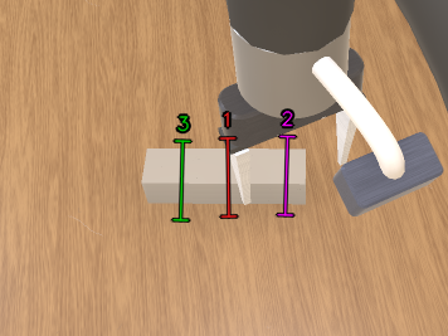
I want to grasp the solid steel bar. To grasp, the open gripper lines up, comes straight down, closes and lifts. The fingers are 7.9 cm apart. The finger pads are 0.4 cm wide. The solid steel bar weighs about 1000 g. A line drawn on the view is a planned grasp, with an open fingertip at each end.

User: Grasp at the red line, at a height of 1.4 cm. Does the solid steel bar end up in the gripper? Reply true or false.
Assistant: true
